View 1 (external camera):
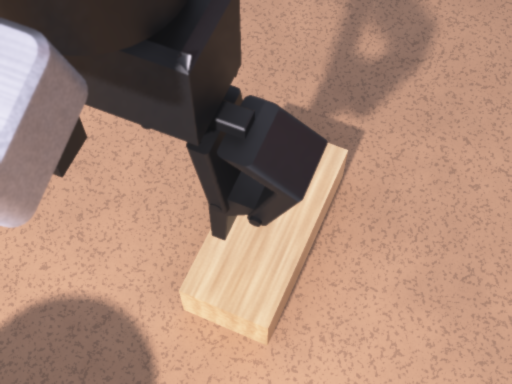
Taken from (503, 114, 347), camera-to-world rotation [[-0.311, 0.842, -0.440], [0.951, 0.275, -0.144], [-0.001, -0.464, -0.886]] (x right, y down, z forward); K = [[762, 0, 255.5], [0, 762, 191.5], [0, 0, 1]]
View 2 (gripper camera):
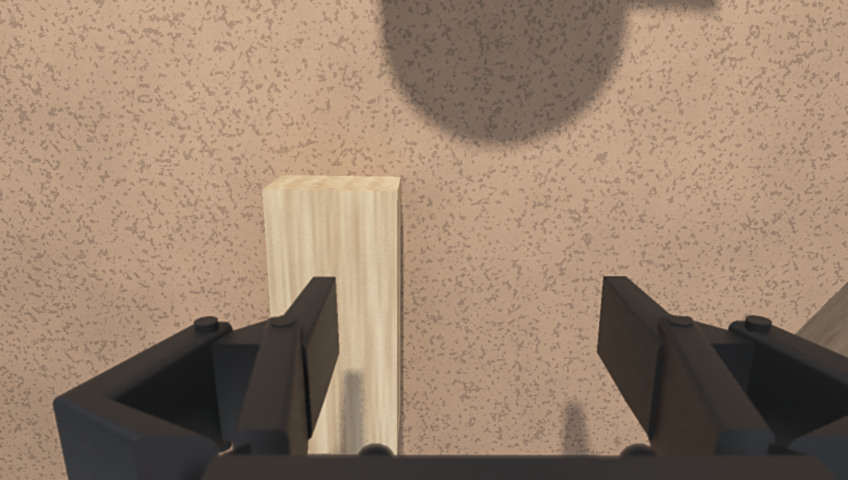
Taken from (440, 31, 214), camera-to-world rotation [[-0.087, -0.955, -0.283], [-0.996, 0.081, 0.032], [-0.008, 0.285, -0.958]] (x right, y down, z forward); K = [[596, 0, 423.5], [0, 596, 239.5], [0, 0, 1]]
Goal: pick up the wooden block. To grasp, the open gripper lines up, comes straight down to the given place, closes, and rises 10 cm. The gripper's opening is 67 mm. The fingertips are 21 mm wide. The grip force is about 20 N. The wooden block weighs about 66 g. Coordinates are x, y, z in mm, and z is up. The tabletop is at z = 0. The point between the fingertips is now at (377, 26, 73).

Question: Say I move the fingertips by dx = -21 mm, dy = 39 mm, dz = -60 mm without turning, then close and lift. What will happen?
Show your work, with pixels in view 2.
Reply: Open fingertips: (263, 310) and (447, 310)
Their height above the table: 13 mm
Way in: clear.
The fingers overlap it by 13 mm from their tips.
Width at the pads: 43 mm
Once gripped, the pads press on it head-on.
Weight: about 66 g
Center of mass: (339, 315), 2 mm horizontally from the middle of where it's gripped
The pads can hold that.
Answer: It's held firmly, and lifts cleanly.
